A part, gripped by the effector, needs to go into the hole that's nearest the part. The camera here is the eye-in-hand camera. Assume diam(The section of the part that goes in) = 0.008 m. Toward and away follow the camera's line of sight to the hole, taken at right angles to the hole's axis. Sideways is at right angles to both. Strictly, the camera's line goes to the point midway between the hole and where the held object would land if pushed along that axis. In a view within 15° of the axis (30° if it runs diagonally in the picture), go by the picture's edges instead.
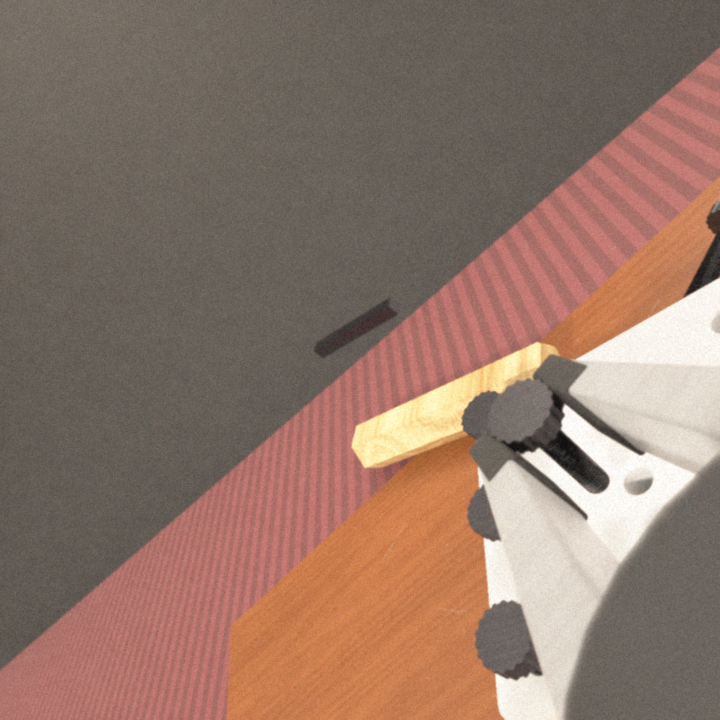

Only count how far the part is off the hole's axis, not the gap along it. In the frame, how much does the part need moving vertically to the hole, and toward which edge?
7.9 mm, toward the top edge

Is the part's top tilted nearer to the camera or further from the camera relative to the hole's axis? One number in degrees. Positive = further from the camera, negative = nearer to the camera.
-4

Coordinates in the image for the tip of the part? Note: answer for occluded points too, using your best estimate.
[597, 482]

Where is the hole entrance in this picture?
[636, 480]

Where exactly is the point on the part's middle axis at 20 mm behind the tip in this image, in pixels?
[562, 450]

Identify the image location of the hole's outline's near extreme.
[647, 488]

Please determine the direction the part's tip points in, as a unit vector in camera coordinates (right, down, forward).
[0.68, 0.55, 0.49]

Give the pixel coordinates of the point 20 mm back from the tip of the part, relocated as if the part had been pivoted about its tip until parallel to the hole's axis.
[557, 449]

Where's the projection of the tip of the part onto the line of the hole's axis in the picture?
[616, 462]

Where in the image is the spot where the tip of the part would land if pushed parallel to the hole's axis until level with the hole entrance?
[618, 499]
